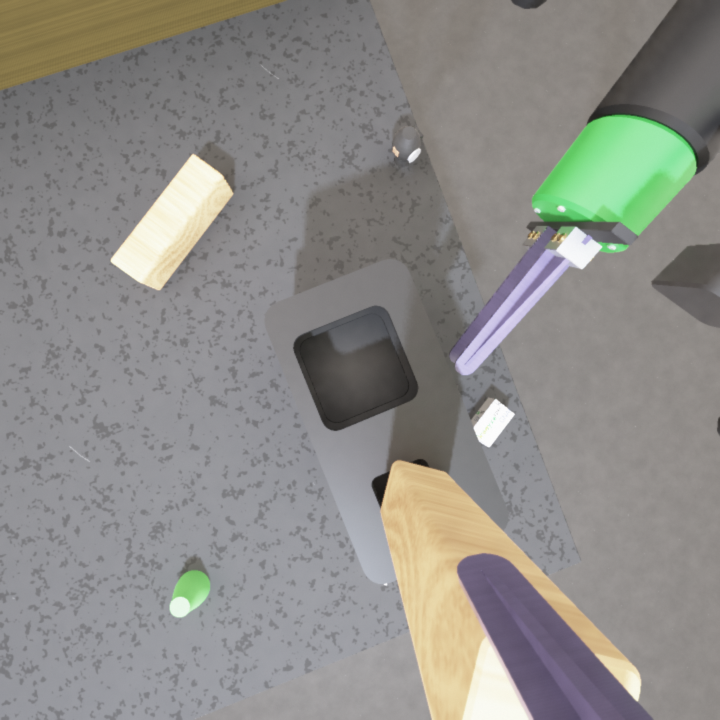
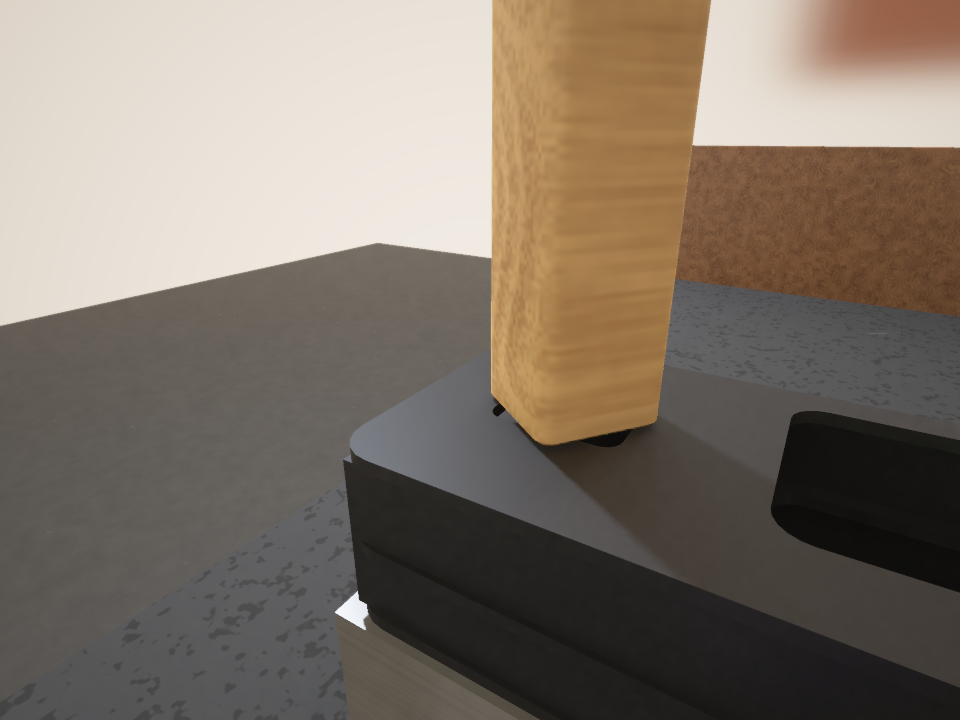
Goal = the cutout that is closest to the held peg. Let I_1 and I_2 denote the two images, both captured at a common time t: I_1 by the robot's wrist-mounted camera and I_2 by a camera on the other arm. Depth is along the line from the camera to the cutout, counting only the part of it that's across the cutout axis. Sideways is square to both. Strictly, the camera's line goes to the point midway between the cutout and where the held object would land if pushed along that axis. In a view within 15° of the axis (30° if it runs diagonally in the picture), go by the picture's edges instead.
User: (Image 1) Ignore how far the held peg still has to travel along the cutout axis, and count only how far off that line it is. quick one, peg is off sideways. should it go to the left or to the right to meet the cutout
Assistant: to the left
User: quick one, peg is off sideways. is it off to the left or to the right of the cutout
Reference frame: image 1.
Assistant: to the right
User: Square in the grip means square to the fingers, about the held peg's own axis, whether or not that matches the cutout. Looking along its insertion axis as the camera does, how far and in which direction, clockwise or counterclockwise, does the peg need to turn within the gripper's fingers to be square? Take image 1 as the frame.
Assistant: It needs to turn 25° counterclockwise in the fingers.
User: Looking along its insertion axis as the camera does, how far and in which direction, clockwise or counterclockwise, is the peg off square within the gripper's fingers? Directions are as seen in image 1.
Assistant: It's 25° clockwise off square in the fingers.
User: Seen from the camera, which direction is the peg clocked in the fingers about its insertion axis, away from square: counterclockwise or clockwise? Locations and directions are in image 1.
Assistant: clockwise
